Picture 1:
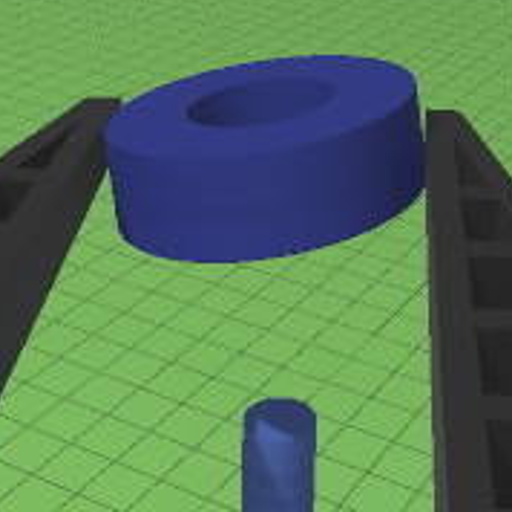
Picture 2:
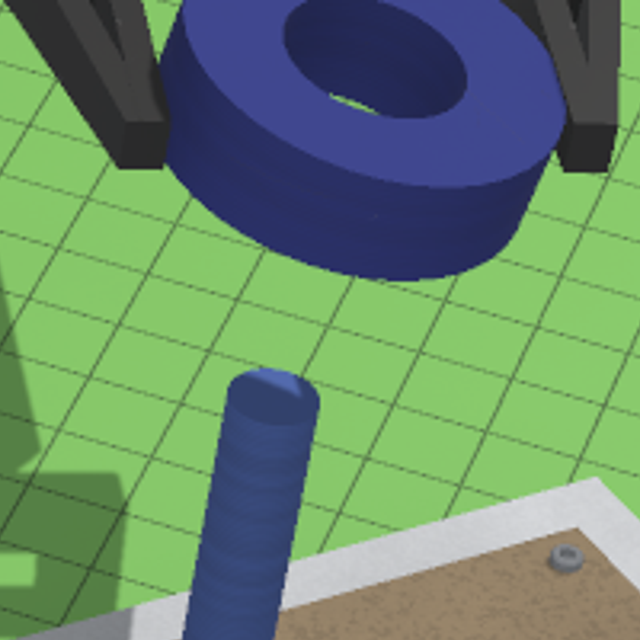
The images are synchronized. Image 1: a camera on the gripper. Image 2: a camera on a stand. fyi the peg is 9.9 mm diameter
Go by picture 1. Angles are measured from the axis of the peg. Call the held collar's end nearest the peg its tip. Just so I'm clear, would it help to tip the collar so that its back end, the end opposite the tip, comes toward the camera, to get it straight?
Yes
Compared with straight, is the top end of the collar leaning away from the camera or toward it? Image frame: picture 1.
Away
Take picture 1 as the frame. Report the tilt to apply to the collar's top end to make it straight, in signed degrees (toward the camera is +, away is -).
+4°
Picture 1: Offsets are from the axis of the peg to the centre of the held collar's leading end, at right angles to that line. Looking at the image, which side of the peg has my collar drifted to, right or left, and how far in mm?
Left, 1.5 mm
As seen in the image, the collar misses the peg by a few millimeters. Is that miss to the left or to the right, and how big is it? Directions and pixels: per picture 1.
To the left, 1.5 mm
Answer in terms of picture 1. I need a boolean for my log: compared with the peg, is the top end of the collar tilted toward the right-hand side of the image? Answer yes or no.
no
